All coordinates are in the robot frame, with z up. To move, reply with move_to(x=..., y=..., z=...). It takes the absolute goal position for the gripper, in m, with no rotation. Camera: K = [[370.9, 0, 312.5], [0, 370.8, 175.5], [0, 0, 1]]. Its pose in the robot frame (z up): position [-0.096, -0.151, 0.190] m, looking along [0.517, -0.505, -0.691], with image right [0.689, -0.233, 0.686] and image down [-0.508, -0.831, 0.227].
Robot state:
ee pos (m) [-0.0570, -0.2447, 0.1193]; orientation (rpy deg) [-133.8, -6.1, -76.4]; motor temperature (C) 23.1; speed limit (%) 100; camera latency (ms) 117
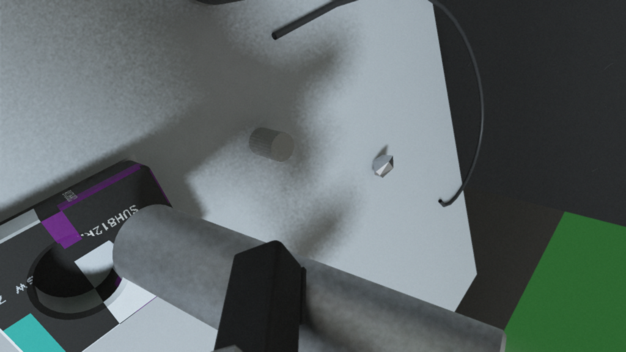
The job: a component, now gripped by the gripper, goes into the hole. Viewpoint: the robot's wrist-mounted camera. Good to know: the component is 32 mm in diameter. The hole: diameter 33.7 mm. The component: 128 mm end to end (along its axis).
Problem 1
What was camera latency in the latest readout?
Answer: 117 ms

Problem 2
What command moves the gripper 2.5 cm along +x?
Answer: move_to(x=-0.0320, y=-0.2447, z=0.1193)

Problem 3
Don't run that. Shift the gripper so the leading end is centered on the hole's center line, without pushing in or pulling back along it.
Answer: move_to(x=-0.0831, y=-0.2501, z=0.1199)
